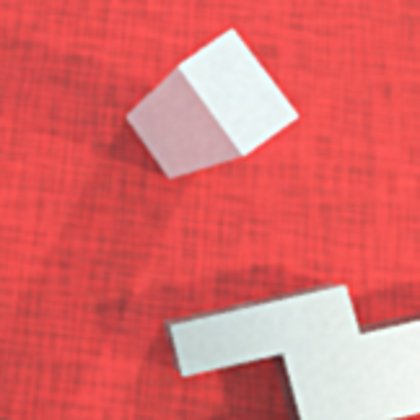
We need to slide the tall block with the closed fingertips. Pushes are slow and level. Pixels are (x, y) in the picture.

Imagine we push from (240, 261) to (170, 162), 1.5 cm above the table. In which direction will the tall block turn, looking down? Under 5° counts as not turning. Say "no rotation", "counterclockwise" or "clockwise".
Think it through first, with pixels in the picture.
In the picture, it goes mostly up.
The center of mass is at (195, 116). Projected to the push's height, it's at (174, 129).
The push's line passes left of the center of mass.
Pushing up, left of the center of mass, turns it clockwise.
Answer: clockwise
